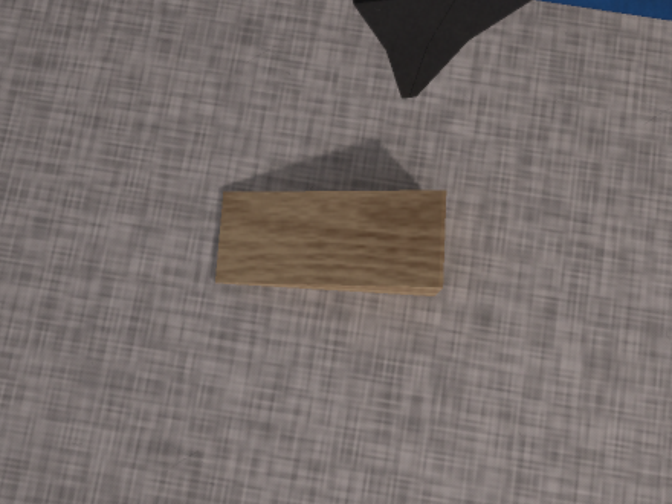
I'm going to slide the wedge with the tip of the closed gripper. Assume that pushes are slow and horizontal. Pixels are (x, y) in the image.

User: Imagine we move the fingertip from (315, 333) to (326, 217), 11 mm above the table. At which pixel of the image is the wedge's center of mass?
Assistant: (359, 241)

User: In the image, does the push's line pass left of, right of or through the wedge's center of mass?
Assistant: Left of it

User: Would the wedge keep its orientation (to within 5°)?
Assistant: No.
